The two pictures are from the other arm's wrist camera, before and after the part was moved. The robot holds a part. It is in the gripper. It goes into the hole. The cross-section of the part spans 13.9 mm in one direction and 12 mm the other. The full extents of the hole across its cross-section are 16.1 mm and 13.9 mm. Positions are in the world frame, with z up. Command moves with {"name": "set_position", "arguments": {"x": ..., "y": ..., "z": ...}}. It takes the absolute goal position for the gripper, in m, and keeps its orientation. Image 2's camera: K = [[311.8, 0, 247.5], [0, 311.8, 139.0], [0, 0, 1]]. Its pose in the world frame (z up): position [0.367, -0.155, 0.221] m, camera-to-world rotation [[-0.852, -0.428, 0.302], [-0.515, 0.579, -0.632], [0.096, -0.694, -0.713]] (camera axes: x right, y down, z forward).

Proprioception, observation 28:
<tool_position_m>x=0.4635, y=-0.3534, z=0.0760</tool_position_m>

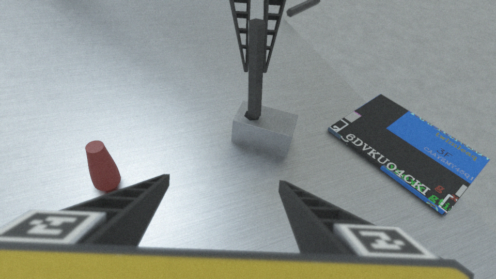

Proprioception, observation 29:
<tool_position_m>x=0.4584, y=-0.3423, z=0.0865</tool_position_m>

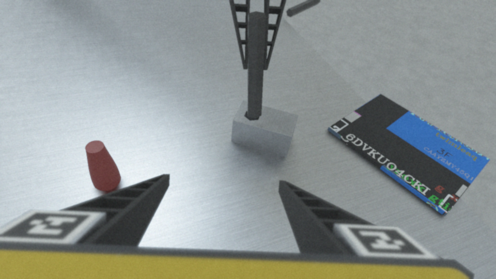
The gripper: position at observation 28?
x=0.4635, y=-0.3534, z=0.0760
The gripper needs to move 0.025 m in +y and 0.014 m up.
{"name": "set_position", "arguments": {"x": 0.4584, "y": -0.3173, "z": 0.1005}}
